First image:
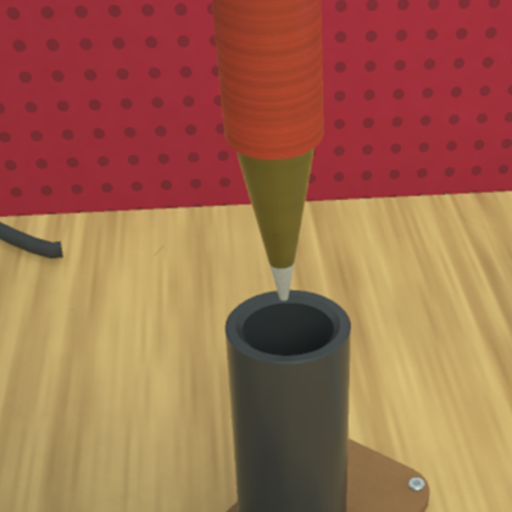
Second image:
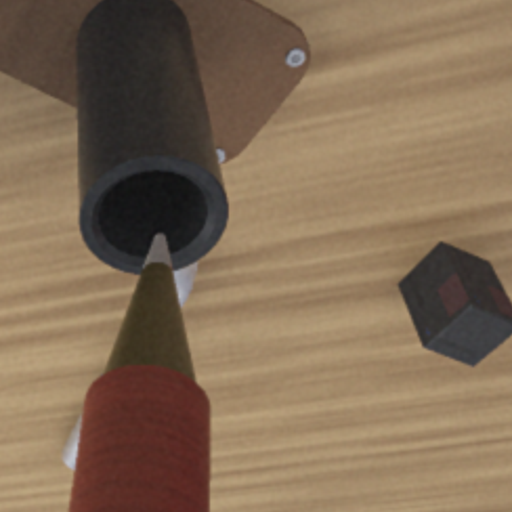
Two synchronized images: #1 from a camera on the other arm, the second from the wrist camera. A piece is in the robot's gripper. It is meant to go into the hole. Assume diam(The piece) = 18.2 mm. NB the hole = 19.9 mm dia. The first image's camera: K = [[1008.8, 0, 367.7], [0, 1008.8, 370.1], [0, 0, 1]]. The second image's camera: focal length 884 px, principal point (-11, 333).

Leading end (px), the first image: (283, 297)
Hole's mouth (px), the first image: (288, 323)
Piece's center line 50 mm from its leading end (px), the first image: (271, 85)
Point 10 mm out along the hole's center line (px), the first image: (287, 285)
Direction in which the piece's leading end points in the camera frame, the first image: [-0.02, 0.70, 0.71]
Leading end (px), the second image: (160, 237)
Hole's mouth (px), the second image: (153, 220)
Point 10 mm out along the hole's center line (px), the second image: (157, 254)
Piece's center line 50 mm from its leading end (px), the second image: (142, 459)
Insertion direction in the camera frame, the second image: [0.06, -0.70, 0.71]
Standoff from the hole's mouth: 6.3 mm
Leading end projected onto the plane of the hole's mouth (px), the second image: (157, 216)
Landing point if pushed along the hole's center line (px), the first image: (284, 321)
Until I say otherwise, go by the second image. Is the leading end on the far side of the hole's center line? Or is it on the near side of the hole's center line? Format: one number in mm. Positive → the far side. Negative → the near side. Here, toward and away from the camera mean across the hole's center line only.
-0.8
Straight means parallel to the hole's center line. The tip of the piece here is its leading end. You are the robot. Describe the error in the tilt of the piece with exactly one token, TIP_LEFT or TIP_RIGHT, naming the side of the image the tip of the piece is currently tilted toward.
TIP_RIGHT
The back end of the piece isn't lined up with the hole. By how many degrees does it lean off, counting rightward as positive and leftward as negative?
-7°
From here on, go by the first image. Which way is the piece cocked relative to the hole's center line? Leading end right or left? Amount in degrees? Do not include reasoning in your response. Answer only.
Right, 1°
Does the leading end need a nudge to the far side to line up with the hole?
No
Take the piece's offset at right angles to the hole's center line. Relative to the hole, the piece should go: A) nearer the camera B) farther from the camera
A
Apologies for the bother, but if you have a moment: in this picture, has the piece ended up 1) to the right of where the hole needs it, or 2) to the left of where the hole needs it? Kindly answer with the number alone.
2
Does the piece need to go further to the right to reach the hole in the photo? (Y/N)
Y
